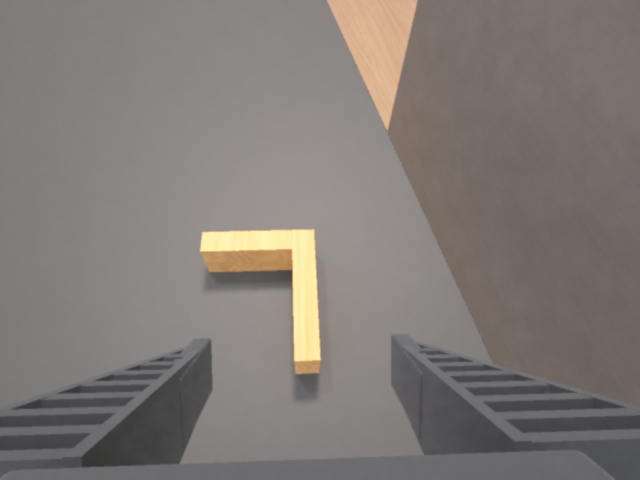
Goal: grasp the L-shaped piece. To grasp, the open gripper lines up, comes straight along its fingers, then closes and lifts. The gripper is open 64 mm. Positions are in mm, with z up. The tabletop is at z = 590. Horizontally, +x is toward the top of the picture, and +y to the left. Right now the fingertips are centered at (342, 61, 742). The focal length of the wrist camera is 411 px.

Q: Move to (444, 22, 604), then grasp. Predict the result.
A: A finger hits the L-shaped piece on the way in.
